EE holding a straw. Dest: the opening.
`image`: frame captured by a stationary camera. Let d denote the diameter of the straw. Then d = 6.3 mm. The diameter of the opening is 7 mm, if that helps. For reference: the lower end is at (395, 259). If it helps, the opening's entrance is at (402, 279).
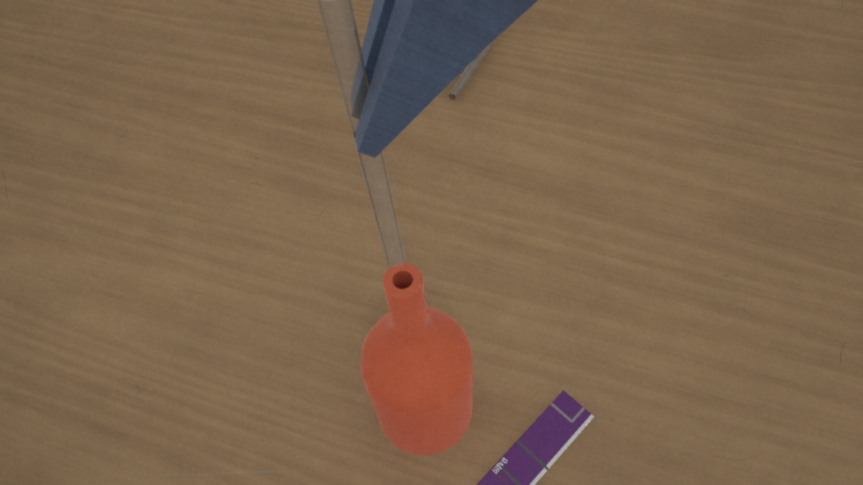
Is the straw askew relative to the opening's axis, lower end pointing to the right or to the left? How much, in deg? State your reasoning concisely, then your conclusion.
Lower end at (395, 259)
50 mm back along its center line: (373, 167)
If it were straight, that would be at (377, 159)
The difference has a component of 5.0 px to the left
At about 3.86 px/mm, that's 5.0 / 3.86 = 1.3 mm
Its tail end leans asin(1.3 / 50) = 1° that way, so its lower end points to the right
Answer: right, 1°
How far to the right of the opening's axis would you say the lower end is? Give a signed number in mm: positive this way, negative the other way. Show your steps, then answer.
Lower end at (395, 259), opening at (402, 279)
Gap along the axis ≈ 8.7 mm
Pushed straight in, it lands at (398, 272)
Its miss has a component of 3.0 px to the left
Scale that way ≈ 2.97 px/mm
Offset = 3.0 / 2.97 = 1.0 mm
Answer: -1.0
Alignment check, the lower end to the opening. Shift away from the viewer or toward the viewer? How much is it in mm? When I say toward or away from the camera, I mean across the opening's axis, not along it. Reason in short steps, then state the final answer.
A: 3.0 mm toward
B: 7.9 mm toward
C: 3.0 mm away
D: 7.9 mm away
Lower end at (395, 259), opening at (402, 279)
Gap along the axis ≈ 8.7 mm
Pushed straight in, it lands at (398, 272)
Its miss has a component of 7.6 px away from the viewer
Scale that way ≈ 2.56 px/mm
Offset = 7.6 / 2.56 = 3.0 mm
Answer: A
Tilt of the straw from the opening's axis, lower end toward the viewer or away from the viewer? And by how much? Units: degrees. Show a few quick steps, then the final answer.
If it were straight, the straw would be seen about 32° from end-on
It's seen about 29° from end-on
Its tail end leans 32 - 29 = 3° toward the viewer, so its lower end points away from the viewer
Answer: away, 3°
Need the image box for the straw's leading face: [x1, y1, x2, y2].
[386, 251, 405, 267]
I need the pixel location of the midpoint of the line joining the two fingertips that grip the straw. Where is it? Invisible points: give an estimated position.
(360, 128)
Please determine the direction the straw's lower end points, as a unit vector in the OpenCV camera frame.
[0.07, 0.50, 0.86]
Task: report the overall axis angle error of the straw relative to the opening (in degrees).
3°
